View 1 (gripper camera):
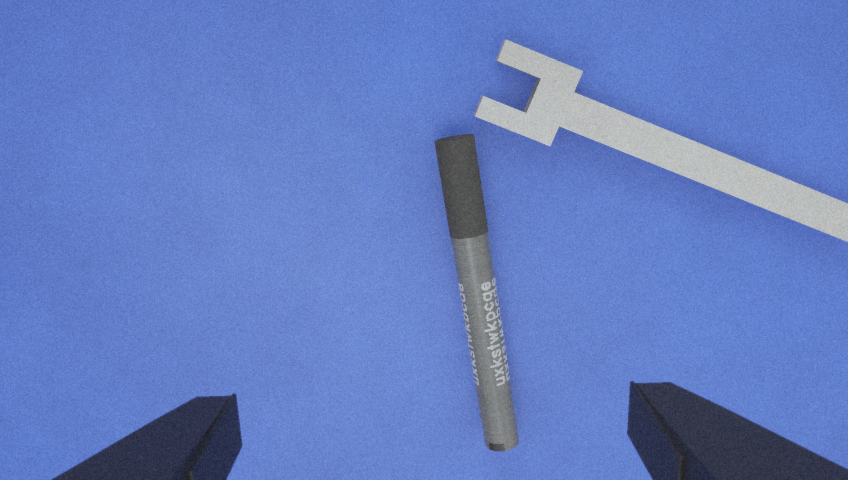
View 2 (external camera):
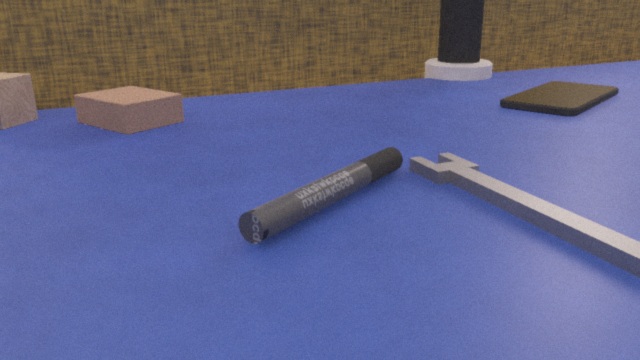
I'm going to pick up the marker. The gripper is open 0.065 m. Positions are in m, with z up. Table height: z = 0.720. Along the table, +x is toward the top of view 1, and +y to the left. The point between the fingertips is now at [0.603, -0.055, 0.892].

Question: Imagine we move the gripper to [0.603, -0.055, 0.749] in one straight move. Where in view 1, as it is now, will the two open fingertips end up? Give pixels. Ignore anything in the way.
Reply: [342, 221] and [512, 215]

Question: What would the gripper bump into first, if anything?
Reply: Nothing
